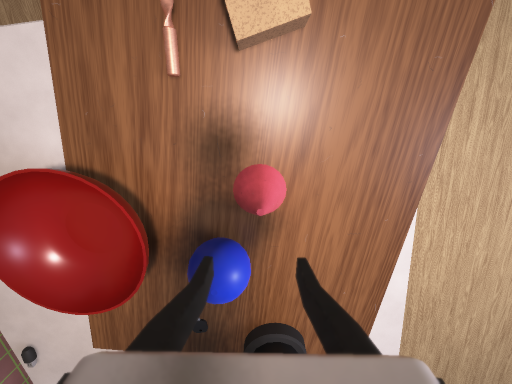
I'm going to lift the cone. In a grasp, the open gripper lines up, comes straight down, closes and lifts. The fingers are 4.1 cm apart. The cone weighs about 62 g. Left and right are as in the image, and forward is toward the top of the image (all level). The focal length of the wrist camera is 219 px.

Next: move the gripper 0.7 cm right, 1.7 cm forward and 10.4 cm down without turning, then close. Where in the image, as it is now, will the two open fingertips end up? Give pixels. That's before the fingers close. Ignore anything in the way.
[241, 179] and [285, 180]

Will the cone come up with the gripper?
No

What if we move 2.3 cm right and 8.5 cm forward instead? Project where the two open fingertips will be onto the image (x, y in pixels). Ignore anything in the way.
[261, 73] and [371, 75]

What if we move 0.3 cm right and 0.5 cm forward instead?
[218, 258] and [301, 259]

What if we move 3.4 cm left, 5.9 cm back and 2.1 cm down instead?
[174, 320] and [235, 320]

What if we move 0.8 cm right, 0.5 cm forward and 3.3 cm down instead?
[235, 226] and [300, 227]
